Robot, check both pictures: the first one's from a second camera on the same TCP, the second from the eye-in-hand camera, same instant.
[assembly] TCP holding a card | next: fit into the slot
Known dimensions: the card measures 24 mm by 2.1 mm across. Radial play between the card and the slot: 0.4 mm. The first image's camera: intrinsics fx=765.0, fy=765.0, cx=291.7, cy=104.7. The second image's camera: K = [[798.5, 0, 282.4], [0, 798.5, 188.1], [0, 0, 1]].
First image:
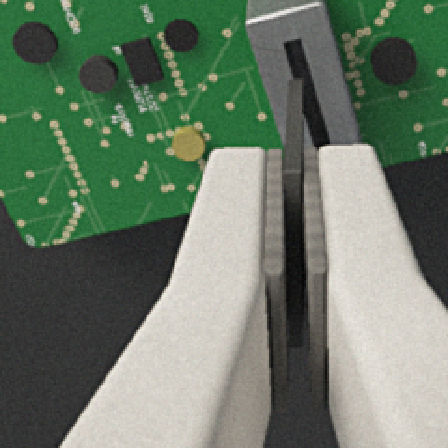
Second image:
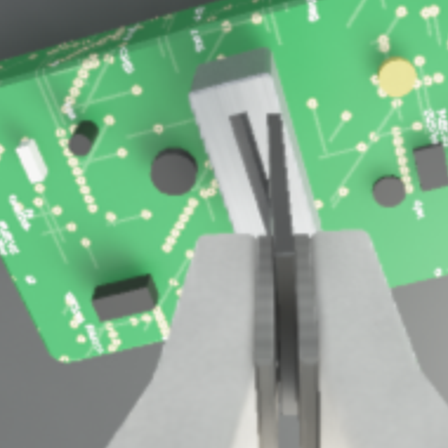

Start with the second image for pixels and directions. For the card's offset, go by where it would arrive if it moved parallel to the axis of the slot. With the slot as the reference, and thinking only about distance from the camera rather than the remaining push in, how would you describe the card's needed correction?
Further from the camera
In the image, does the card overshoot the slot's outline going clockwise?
Yes.
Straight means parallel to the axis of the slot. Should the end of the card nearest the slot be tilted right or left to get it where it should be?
right
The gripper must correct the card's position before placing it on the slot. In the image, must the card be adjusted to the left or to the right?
To the left
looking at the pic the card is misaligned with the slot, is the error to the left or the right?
to the right
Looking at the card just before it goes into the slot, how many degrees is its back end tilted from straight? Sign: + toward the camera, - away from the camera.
-6°
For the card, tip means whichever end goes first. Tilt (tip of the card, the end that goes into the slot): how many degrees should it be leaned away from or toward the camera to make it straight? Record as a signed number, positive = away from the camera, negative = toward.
6°
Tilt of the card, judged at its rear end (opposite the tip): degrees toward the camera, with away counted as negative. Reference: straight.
-6°
